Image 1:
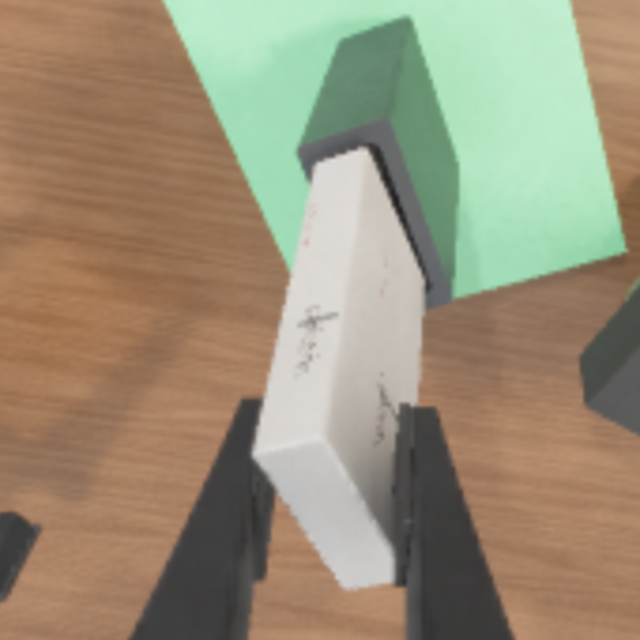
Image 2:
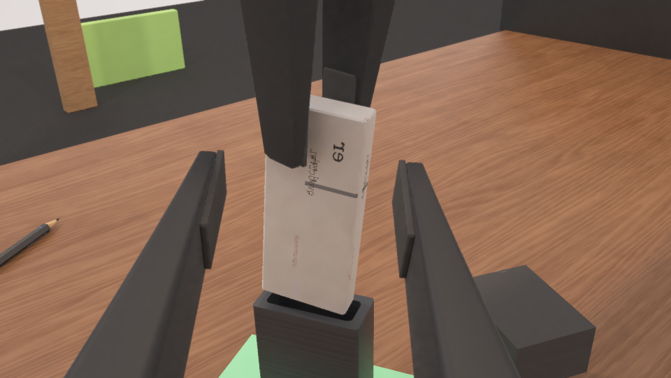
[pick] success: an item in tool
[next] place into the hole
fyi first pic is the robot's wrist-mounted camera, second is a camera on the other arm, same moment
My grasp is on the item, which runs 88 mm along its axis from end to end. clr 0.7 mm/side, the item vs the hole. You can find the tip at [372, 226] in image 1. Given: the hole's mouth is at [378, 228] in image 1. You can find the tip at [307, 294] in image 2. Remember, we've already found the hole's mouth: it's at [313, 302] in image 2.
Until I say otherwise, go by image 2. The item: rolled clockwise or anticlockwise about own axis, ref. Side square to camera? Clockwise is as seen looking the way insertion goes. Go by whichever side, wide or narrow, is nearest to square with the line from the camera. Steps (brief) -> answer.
Across its tip, its midline runs from [268, 281] to [347, 306]
Square to the camera, that would run from [264, 291] to [350, 297]
So it's rolled about 20° clockwise
=> Clockwise

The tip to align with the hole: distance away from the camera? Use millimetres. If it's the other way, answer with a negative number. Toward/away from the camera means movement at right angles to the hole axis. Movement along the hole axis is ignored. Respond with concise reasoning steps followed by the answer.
Image 2: tip at [307, 294], hole at [313, 302]
Image 1: tip at [372, 226], hole at [378, 228]
Let g be the gap along the axis, d the offset away from image 2's camera, and s the offset to the right in image 2
s ≈ -2.4 mm
In image 2 it looks 3.5 mm out along the axis: 0.8 g + 0.6 d = 3.5
In image 1 it looks -0.4 mm out along the axis: 0.45 g - 0.73 d + 0.51 s = -0.4
Solving: g = 3.6 mm, d = 1.1 mm
=> -1.1

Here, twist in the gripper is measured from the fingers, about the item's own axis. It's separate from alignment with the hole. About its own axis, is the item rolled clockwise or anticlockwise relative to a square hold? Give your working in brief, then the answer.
Across its tip, its midline runs from [268, 281] to [347, 306]
Square in the fingers, that would run from [280, 272] to [337, 317]
So it's rolled about 25° anticlockwise
=> Anticlockwise

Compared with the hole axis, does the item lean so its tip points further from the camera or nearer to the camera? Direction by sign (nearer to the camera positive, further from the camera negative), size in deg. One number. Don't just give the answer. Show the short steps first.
If it were straight, the item would be seen about 54° from end-on
It's seen about 50° from end-on
Its rear end leans 54 - 50 = 4° nearer to the camera, so its tip points further from the camera
=> -4
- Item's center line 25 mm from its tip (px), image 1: [363, 292]
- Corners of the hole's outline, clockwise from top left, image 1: [317, 160], [377, 140], [433, 292], [378, 307]
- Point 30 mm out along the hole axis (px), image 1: [365, 294]
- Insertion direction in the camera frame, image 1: [0.09, -0.63, 0.77]
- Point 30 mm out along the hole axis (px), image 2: [310, 242]
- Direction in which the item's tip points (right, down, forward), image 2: [-0.08, 0.86, 0.51]
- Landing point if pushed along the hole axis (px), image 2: [307, 300]
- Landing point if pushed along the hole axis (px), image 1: [373, 219]

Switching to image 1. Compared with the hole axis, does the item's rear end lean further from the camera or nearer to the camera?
Further

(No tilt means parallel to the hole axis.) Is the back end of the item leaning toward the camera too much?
No
